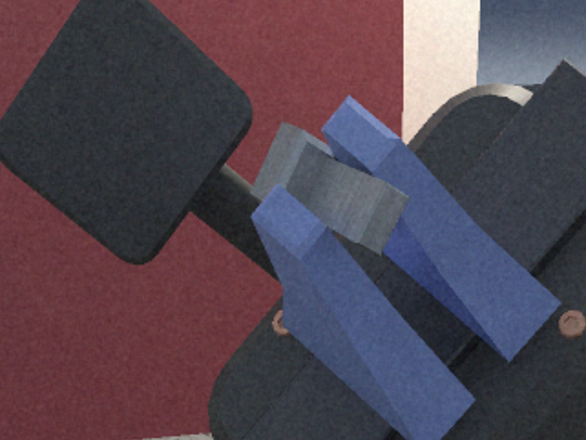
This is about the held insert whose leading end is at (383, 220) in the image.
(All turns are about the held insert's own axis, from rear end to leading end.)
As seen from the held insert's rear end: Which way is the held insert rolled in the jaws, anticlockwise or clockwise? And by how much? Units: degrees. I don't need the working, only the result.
Clockwise, 15 degrees

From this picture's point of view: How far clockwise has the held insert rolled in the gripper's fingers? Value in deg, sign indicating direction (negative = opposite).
-15

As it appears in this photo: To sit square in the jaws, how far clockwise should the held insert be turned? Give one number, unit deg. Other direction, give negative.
15
